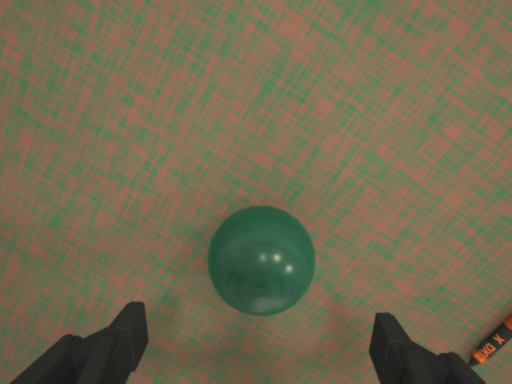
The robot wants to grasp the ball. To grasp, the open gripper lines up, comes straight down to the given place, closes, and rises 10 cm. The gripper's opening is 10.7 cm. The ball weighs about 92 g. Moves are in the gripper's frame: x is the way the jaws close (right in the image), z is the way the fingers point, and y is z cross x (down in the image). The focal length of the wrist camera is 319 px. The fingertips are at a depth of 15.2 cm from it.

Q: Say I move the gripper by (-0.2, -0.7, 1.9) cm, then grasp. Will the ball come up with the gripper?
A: No
